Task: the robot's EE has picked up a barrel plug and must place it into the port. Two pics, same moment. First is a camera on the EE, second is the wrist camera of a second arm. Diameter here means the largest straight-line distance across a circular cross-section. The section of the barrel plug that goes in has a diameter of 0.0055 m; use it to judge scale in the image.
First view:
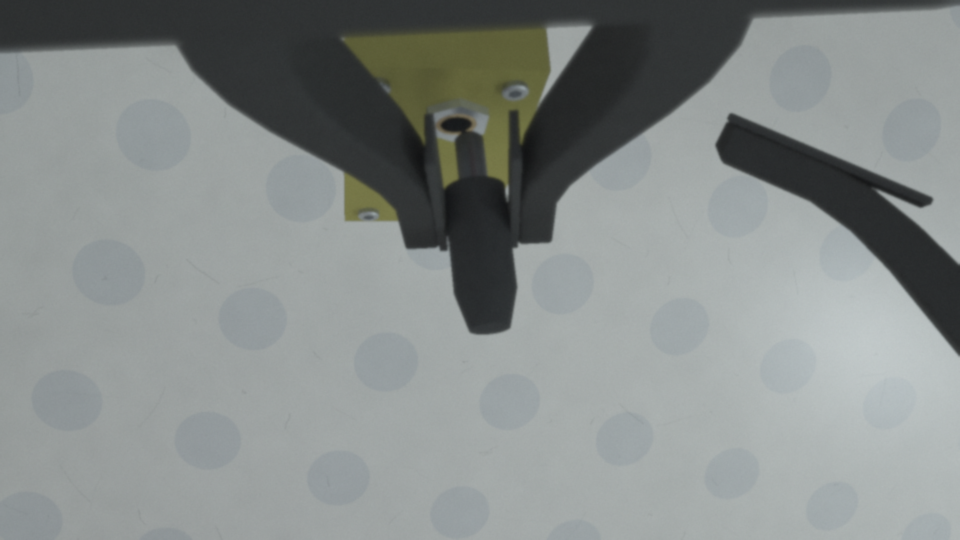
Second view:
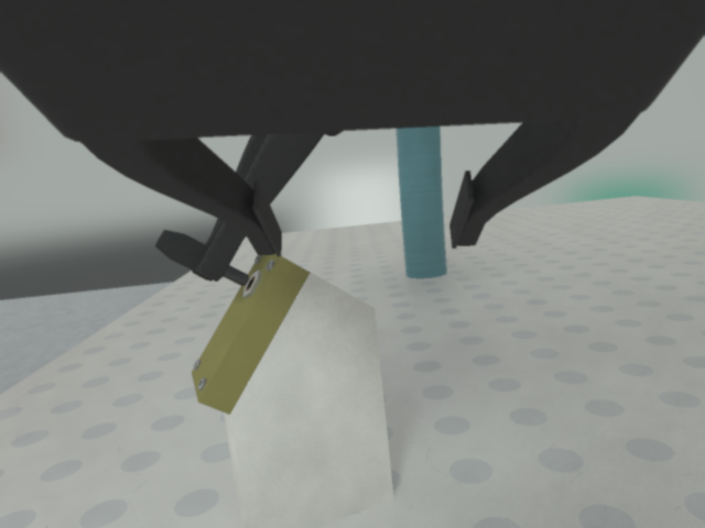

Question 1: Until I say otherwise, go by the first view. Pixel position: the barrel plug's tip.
[468, 135]

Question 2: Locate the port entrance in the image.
[456, 124]

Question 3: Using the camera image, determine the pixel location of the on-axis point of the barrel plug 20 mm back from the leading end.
[479, 235]

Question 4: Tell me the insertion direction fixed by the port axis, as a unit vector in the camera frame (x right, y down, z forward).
[-0.06, -0.94, 0.35]

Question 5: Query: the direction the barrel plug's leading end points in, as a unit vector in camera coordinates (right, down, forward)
[-0.10, -0.94, 0.33]

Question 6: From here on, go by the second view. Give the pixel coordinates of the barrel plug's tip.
[246, 281]

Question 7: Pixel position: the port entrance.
[250, 283]

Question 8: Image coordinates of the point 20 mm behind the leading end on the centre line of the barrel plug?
[202, 259]

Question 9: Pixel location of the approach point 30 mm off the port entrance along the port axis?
[184, 248]

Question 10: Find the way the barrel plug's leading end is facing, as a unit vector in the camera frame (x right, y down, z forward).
[0.77, 0.45, 0.44]

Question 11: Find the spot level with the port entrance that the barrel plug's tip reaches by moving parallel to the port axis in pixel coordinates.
[251, 283]

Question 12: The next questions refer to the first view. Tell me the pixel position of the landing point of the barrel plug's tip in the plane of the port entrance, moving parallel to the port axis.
[467, 124]

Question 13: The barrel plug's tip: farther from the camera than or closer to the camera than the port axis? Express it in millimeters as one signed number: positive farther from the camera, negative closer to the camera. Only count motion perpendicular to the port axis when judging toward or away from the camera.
0.1
